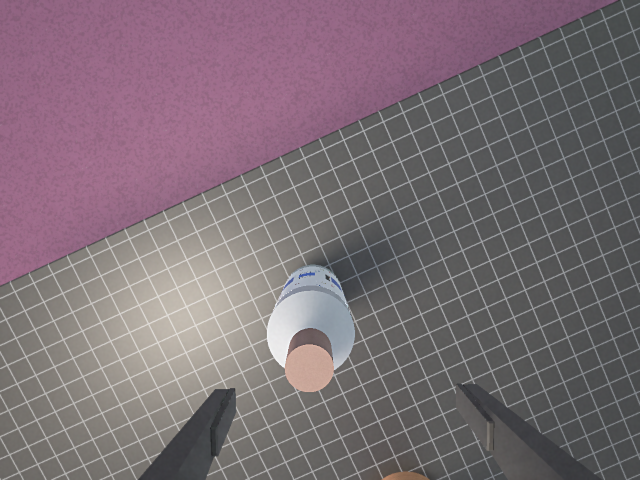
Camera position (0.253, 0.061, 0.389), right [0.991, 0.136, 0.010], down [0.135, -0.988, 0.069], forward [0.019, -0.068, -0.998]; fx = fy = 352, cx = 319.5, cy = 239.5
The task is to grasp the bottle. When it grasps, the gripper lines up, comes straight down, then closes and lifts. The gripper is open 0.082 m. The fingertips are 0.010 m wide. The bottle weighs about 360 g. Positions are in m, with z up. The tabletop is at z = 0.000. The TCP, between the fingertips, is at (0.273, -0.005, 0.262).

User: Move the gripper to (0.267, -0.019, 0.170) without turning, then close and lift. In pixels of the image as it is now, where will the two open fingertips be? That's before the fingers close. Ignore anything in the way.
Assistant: (256, 344) and (385, 342)

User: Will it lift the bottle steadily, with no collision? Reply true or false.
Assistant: true
